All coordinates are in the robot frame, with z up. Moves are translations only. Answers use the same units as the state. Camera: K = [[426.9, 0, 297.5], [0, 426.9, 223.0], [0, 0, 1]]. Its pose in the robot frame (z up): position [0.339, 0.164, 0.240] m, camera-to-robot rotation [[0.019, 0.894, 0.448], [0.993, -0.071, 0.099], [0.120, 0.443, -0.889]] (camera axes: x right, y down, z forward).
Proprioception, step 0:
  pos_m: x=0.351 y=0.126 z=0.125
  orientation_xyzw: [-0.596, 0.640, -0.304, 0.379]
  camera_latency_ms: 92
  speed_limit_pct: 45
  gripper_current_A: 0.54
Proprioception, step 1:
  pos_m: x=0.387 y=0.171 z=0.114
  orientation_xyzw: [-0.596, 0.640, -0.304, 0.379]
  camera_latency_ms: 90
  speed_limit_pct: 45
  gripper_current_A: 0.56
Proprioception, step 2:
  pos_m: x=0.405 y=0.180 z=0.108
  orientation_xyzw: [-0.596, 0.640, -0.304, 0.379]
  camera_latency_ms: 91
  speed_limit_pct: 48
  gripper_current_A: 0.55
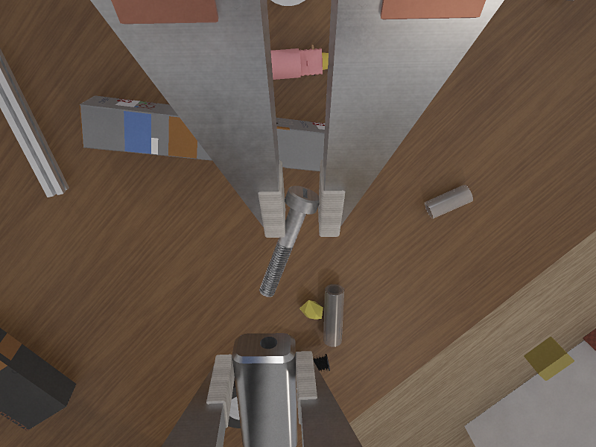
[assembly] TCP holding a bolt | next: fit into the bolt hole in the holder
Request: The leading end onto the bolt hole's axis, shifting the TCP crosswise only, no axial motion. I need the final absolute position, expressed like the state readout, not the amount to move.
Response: x=0.405 y=0.180 z=0.105

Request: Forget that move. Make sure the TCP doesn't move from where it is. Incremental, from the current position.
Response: x=0.000 y=0.000 z=0.000
